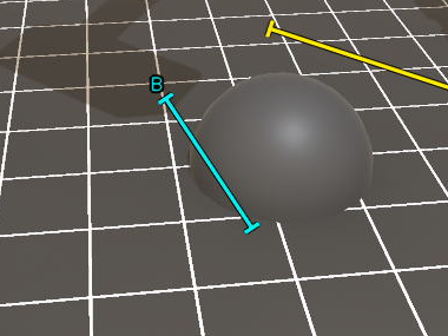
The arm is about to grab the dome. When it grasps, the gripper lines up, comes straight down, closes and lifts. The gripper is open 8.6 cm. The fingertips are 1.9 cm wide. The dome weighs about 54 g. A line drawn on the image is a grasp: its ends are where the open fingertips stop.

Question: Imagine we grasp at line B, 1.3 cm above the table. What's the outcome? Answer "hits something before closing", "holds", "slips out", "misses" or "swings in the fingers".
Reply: slips out
